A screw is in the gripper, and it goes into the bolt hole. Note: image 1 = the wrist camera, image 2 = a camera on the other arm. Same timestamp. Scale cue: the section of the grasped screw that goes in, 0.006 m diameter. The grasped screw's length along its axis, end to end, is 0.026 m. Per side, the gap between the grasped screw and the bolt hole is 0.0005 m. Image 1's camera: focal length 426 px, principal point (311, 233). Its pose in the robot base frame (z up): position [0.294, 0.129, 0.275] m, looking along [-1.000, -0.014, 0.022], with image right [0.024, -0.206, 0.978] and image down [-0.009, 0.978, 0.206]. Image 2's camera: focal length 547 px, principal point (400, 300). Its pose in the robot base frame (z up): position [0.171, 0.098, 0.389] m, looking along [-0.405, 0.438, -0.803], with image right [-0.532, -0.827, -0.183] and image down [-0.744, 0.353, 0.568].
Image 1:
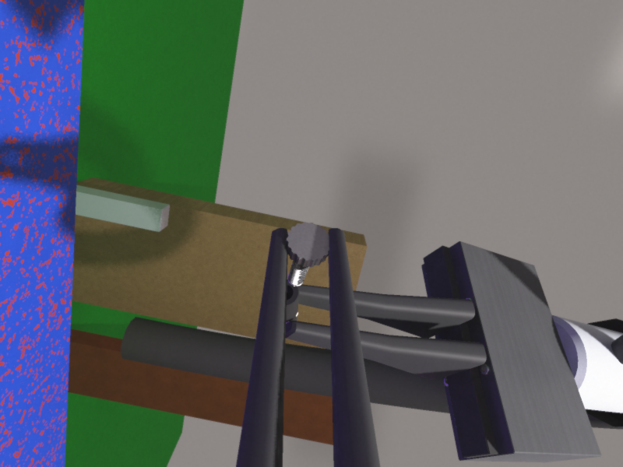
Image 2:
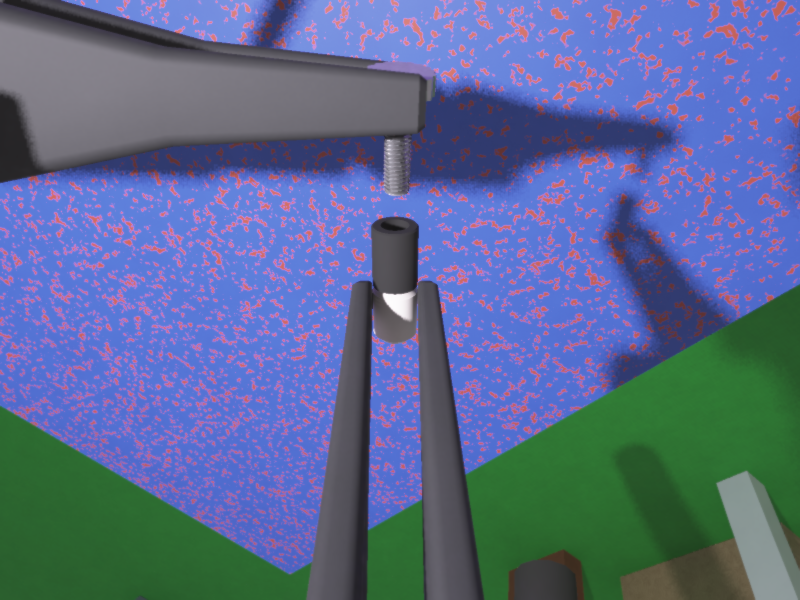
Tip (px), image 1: (295, 279)
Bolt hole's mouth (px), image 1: (284, 292)
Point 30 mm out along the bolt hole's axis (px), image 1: (284, 252)
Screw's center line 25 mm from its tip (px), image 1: (309, 241)
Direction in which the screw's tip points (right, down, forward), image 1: [-0.20, 0.56, 0.81]
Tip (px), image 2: (396, 190)
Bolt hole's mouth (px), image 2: (394, 225)
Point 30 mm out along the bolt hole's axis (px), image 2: (394, 94)
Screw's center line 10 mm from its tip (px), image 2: (397, 148)
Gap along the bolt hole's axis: 10.2 mm
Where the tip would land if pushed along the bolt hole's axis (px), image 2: (396, 231)
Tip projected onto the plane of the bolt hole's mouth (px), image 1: (294, 291)
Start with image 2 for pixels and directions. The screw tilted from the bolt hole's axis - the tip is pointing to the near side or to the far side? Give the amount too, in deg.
Far side, 8.4°
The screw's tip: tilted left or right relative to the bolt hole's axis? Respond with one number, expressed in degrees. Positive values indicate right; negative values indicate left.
-1.4
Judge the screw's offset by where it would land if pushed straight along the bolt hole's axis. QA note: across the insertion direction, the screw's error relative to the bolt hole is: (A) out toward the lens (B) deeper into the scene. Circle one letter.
A
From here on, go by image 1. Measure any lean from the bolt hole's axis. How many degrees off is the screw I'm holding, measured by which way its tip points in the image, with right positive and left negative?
-8.4°
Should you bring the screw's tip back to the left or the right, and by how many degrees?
The right, 8.4°
